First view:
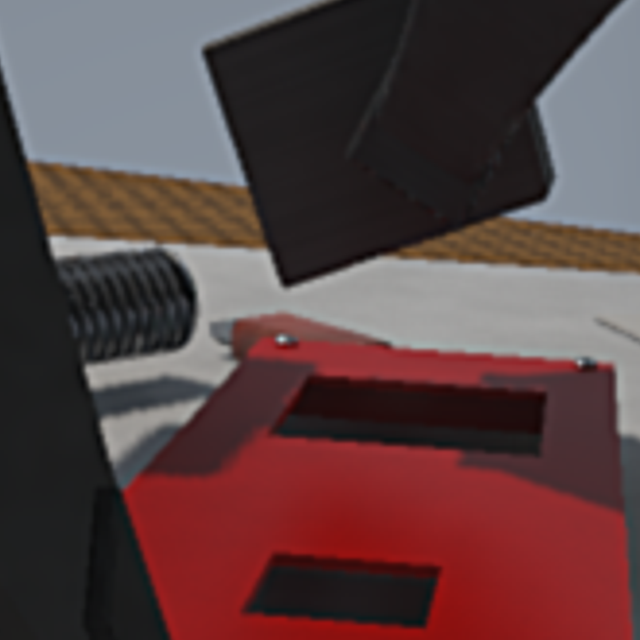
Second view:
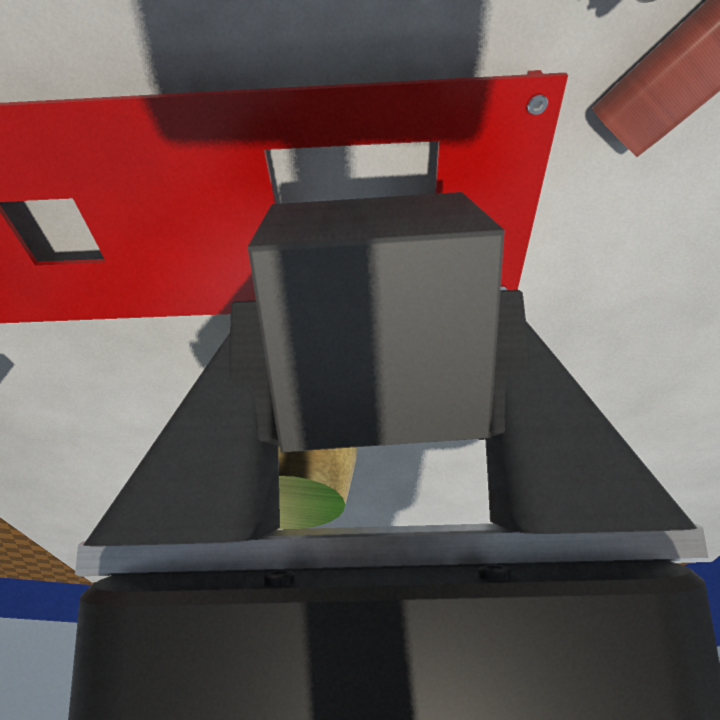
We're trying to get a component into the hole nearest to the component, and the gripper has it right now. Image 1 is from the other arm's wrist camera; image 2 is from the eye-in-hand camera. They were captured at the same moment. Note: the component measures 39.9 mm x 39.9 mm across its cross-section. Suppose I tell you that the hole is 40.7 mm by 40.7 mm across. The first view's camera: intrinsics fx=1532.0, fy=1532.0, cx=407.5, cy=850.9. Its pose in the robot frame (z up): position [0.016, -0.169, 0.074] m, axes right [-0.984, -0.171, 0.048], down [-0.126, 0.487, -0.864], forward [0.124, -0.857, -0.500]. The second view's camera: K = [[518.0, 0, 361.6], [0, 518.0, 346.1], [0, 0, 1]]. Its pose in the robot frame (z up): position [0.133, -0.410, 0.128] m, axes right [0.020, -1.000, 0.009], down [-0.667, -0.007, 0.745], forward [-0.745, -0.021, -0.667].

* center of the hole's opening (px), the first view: (415, 412)
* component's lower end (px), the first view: (427, 233)
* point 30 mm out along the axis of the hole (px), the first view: (426, 209)
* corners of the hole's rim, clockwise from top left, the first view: (309, 374), (547, 391), (540, 457), (265, 436)
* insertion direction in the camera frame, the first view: [-0.05, 0.86, 0.50]
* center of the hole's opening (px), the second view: (356, 220)
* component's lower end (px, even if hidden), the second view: (371, 286)
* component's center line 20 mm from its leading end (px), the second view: (376, 323)
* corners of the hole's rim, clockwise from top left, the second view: (264, 150), (439, 141), (430, 276), (290, 282)
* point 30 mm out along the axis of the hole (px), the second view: (356, 298)
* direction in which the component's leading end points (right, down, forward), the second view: [-0.04, -0.45, 0.89]
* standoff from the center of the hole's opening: 26.2 mm
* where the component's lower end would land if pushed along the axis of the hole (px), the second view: (369, 219)
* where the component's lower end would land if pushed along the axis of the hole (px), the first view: (418, 407)
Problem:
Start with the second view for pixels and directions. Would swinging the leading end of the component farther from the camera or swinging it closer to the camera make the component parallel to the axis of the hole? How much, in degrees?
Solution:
21° closer
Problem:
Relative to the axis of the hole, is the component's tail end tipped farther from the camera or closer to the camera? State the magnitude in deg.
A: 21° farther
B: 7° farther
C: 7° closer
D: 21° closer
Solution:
D
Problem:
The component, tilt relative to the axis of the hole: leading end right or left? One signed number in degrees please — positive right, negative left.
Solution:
-2
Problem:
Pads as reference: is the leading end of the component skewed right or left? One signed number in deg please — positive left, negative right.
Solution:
3
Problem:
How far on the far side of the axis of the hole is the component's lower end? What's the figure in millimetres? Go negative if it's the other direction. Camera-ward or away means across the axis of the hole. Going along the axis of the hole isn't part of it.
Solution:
0.0
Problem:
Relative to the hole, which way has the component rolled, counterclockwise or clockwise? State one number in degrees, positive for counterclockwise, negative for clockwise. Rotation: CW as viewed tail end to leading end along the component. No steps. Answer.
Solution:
0
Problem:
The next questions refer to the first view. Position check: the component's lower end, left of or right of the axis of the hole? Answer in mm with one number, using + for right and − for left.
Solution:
0.4
